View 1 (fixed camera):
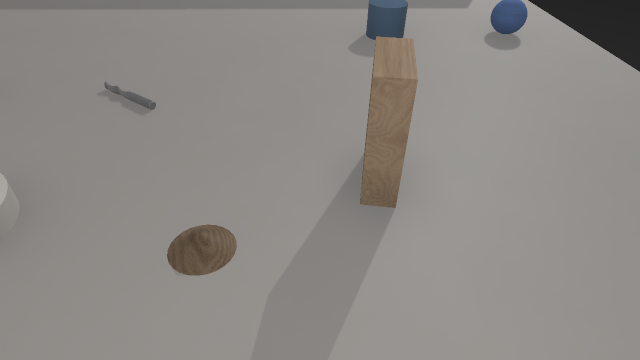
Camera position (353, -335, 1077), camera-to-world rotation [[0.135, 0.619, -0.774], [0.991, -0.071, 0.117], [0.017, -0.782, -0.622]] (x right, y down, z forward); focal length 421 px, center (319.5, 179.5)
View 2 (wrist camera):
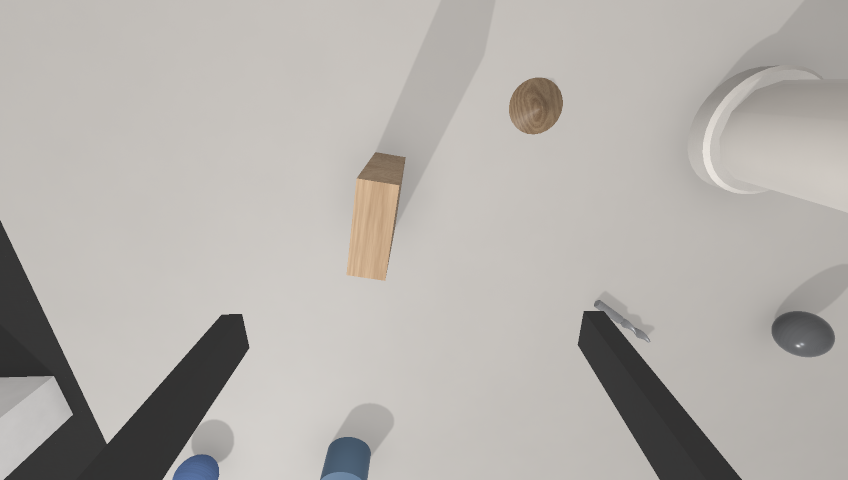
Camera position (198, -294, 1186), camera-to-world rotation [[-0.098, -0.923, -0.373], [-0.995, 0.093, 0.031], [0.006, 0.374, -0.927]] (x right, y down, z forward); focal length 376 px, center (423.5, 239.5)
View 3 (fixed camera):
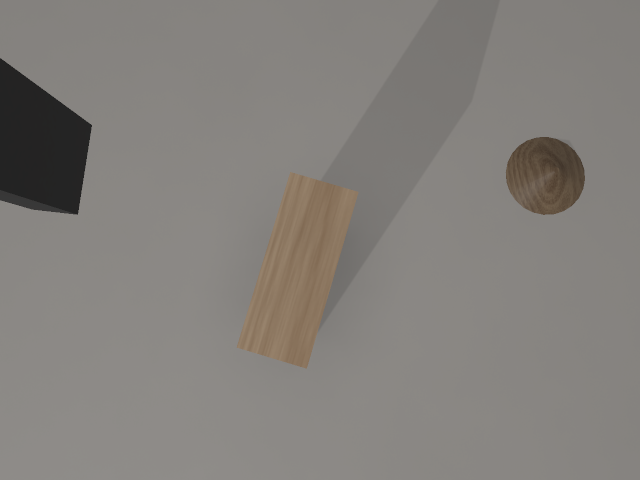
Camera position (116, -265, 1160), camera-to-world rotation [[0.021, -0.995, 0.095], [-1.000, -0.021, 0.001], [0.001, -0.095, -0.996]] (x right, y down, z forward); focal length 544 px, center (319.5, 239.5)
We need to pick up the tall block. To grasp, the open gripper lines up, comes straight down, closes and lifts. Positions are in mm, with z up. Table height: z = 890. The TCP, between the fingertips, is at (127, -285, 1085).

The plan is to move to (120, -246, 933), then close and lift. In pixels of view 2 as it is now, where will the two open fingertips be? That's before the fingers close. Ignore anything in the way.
(288, 214) and (439, 213)

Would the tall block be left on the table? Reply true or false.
false

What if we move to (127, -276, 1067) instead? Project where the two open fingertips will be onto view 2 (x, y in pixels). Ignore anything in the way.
(244, 303) and (537, 300)

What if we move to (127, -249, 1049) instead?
(198, 285) and (457, 283)
